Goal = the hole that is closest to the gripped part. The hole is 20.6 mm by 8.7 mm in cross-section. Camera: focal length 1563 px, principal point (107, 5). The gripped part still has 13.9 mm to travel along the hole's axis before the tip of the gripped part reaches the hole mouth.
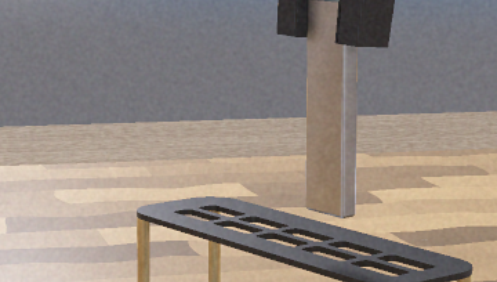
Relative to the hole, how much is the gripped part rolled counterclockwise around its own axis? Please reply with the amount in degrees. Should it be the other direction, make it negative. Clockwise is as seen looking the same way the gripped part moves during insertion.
0
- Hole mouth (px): (329, 253)
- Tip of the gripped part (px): (330, 213)
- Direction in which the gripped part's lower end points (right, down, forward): [0.00, 1.00, 0.09]
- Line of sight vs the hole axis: 76 degrees
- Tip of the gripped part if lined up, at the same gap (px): (329, 212)
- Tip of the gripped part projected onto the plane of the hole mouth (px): (330, 253)
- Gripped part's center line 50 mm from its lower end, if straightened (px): (331, 65)
